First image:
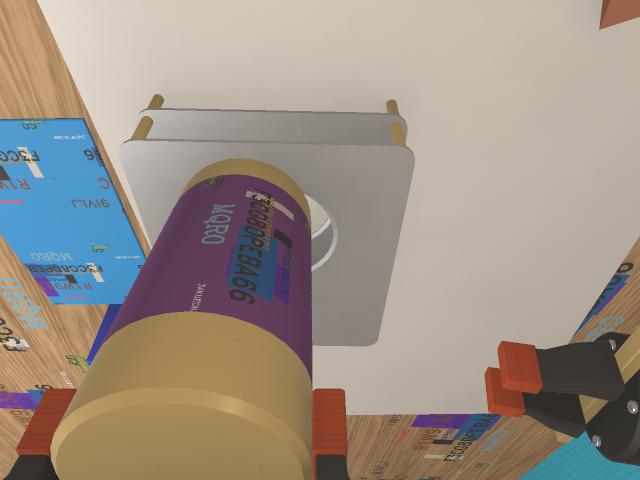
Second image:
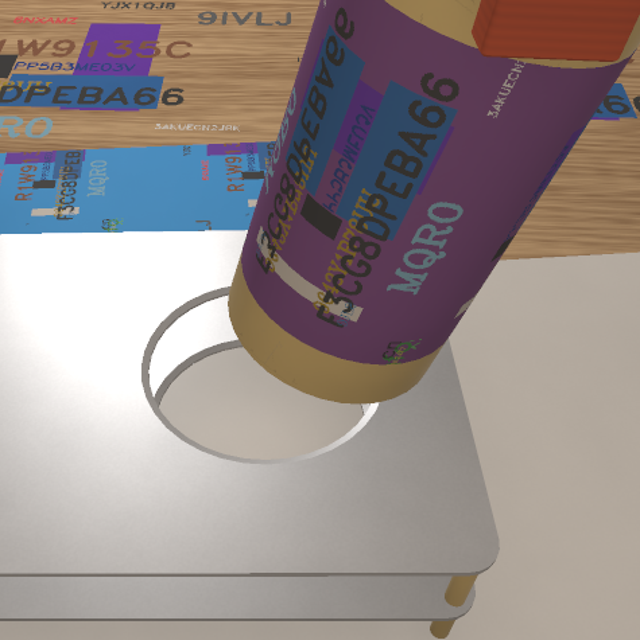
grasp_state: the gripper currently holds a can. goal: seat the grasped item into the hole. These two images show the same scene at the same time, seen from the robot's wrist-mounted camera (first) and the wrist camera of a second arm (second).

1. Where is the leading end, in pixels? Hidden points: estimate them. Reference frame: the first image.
(246, 217)
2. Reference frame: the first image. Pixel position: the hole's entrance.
(268, 235)
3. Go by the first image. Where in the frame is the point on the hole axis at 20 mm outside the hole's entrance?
(264, 268)
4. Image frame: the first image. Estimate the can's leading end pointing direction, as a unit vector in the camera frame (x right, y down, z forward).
[-0.02, -0.54, 0.84]
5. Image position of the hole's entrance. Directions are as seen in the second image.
(262, 365)
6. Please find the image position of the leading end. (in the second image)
(328, 325)
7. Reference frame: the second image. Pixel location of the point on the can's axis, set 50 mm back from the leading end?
(400, 171)
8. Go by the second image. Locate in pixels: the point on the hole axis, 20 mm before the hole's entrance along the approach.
(264, 311)
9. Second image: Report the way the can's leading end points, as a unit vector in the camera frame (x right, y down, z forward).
[-0.19, 0.60, 0.77]
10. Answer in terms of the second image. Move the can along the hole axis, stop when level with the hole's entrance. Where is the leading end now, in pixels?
(326, 342)
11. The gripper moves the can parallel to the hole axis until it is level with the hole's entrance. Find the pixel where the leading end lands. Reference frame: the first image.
(247, 207)
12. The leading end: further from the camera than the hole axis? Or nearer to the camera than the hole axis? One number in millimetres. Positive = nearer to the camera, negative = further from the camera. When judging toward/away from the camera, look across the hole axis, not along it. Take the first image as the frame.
16.1
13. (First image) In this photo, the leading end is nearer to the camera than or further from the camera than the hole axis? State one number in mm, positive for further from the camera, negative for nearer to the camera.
-16.1
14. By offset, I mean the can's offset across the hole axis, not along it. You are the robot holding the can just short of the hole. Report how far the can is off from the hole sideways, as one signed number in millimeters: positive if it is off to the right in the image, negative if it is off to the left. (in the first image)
-11.1 mm
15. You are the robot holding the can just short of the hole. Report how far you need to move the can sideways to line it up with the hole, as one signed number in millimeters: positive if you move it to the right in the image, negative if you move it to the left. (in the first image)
+11.1 mm
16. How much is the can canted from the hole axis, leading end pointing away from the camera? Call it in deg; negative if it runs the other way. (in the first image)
13
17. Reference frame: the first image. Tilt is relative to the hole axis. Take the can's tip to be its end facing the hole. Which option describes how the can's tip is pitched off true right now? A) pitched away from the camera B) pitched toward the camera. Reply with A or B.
A
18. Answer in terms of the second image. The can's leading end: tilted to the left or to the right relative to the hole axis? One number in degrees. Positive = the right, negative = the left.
-13
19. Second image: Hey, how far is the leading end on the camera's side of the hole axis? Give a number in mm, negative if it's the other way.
-10.1
